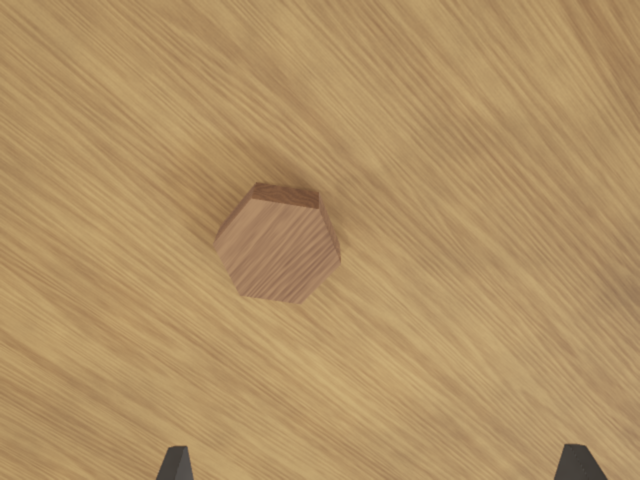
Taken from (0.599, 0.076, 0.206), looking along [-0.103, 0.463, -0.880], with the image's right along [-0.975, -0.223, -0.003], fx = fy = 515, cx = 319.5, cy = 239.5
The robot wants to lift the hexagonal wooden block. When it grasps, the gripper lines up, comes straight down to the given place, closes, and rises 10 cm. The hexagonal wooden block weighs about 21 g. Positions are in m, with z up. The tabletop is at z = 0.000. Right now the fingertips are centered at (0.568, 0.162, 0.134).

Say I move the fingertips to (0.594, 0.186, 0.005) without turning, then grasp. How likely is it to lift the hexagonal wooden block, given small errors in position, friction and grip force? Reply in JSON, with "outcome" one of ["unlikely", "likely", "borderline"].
{"outcome": "likely"}
